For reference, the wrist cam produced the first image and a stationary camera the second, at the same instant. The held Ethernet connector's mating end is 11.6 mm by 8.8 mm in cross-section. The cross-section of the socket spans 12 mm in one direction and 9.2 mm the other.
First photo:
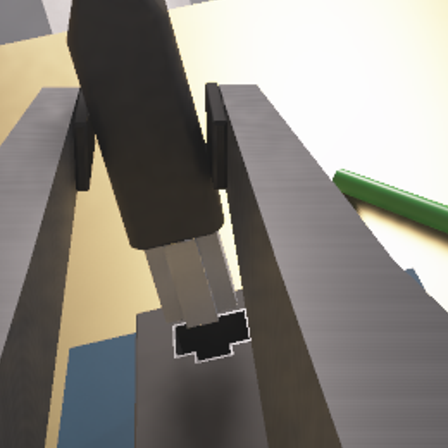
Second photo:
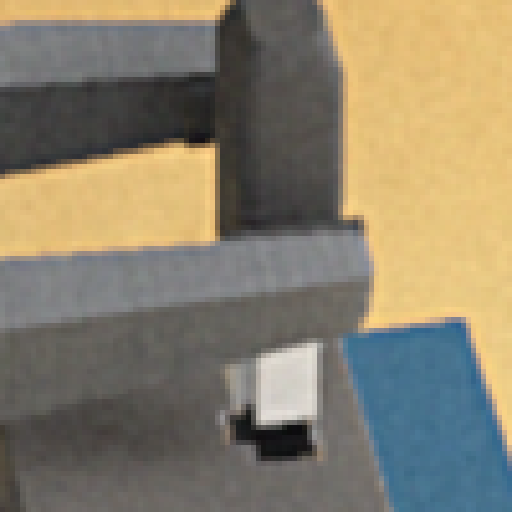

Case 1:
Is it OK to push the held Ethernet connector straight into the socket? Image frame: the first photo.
Yes. It's lined up and straight, so push it straight in.

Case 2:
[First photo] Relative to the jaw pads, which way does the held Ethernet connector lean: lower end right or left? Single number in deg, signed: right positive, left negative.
14

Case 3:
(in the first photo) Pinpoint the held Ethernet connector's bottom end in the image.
(201, 303)

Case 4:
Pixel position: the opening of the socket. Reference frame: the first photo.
(211, 332)

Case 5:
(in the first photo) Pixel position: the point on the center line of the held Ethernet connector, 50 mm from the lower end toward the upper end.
(116, 17)

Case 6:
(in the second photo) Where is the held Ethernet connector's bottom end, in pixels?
(278, 386)

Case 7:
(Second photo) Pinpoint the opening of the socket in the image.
(278, 424)

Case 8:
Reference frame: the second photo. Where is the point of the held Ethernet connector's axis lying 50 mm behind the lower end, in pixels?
(280, 47)

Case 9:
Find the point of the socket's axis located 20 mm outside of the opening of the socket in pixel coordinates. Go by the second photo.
(279, 294)

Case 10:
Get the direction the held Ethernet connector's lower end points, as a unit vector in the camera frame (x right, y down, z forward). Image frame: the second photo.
[0.08, 0.72, 0.69]

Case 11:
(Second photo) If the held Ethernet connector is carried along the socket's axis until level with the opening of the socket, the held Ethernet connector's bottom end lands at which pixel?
(278, 423)

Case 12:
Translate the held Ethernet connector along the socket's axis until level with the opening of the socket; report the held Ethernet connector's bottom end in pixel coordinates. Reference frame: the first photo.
(210, 333)

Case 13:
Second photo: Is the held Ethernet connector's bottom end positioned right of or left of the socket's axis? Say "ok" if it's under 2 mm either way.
ok

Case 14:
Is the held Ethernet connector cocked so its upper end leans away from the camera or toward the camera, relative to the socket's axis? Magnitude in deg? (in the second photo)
0°
